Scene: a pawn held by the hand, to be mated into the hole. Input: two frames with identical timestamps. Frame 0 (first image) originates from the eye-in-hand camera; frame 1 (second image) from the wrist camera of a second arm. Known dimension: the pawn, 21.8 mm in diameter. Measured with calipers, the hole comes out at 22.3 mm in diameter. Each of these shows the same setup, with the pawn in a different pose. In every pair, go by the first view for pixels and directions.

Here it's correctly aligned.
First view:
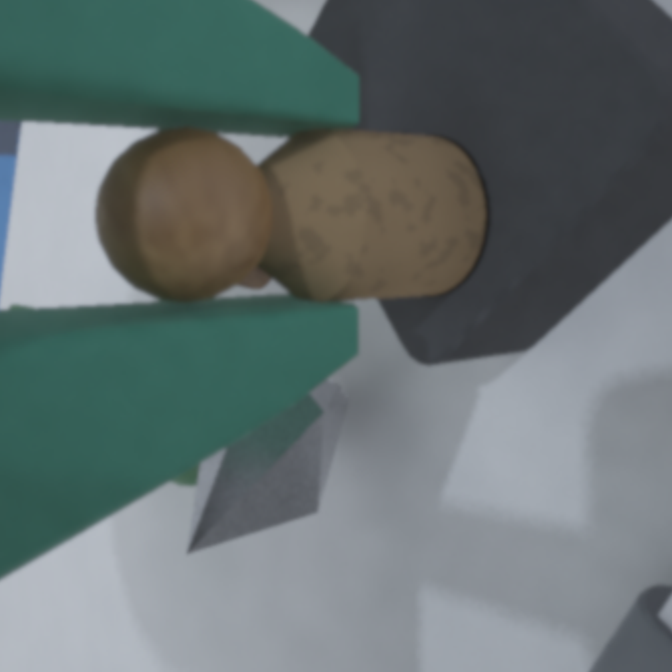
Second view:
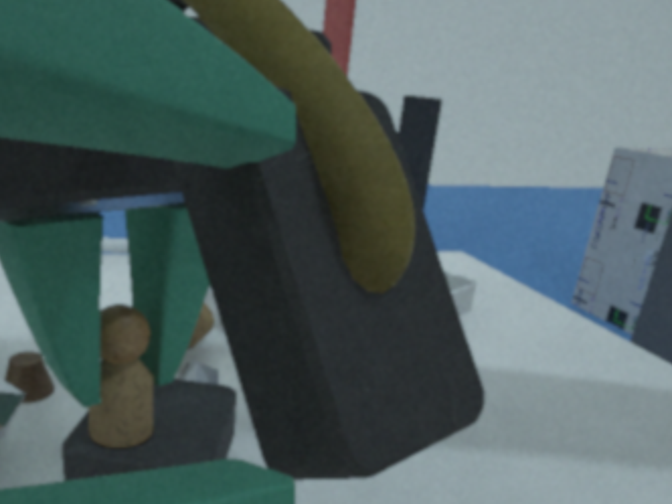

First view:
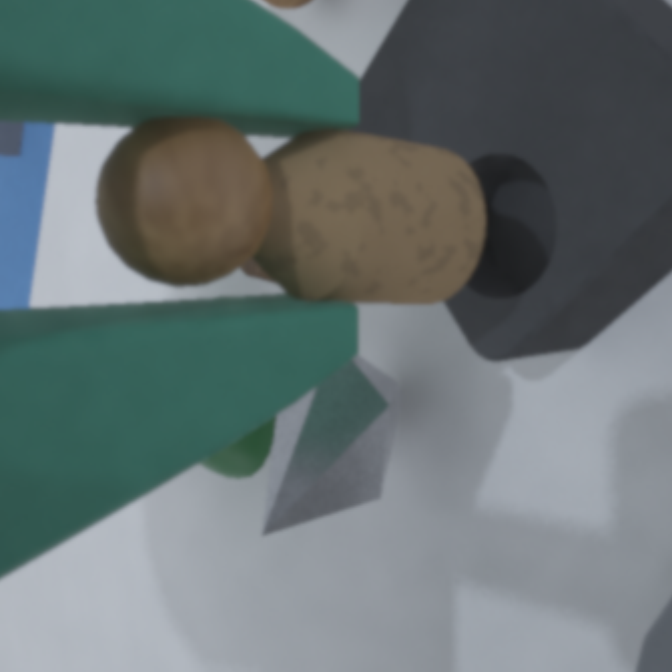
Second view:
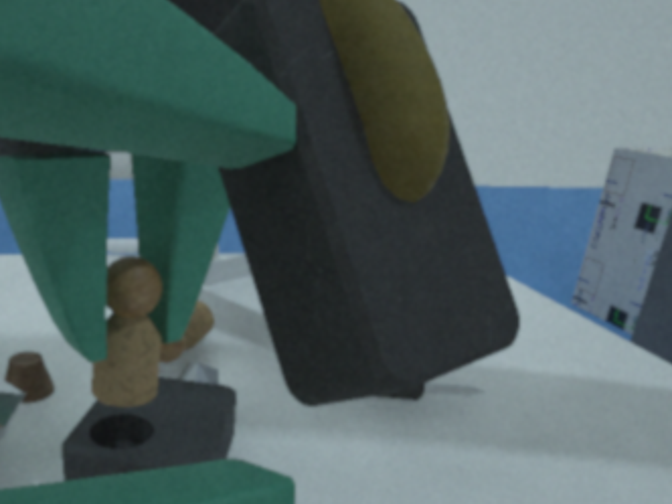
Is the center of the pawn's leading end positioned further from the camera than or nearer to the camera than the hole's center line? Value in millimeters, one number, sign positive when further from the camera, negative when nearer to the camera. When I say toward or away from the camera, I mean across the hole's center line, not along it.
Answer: -2

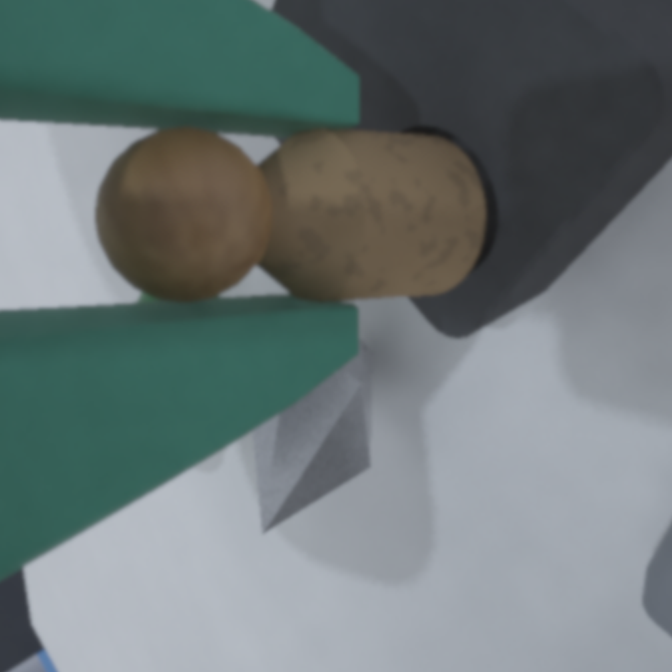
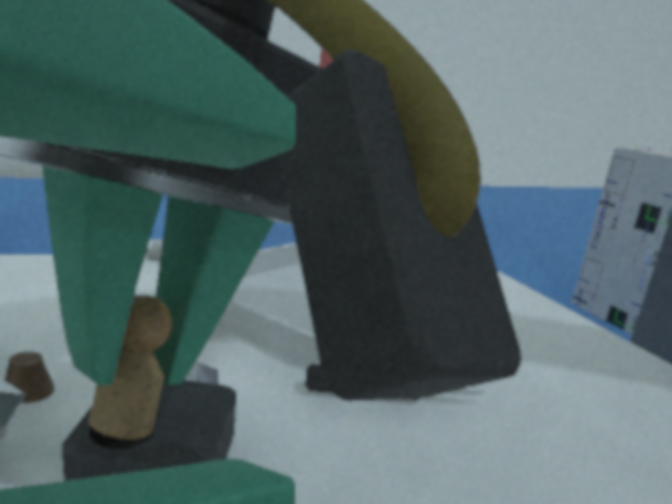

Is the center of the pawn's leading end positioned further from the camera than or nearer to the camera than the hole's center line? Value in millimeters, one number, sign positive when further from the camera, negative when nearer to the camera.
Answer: -1

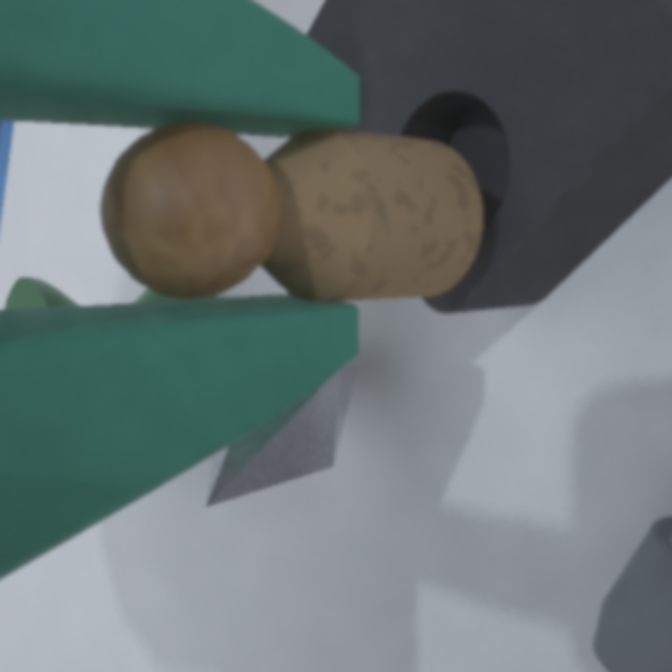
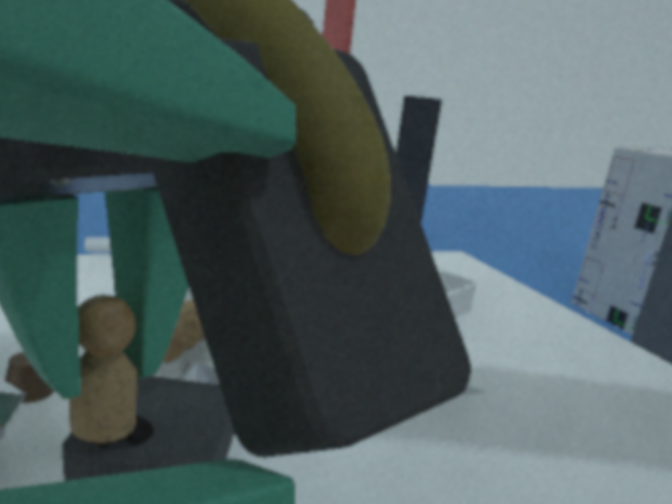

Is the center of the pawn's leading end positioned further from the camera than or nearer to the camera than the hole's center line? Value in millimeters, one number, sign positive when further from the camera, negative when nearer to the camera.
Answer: 0

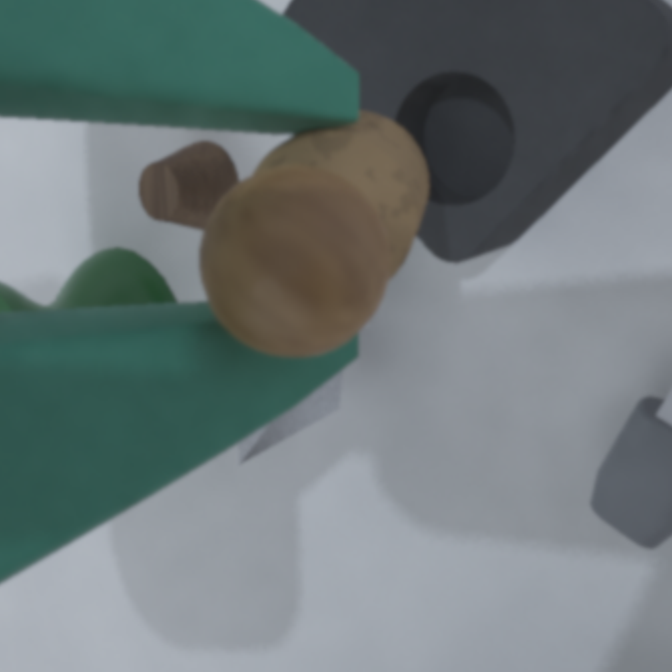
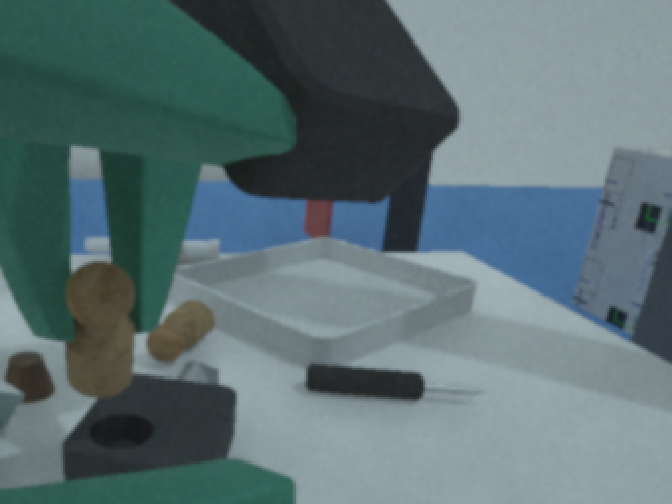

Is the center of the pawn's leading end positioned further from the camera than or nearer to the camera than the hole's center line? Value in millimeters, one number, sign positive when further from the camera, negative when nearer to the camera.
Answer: +5
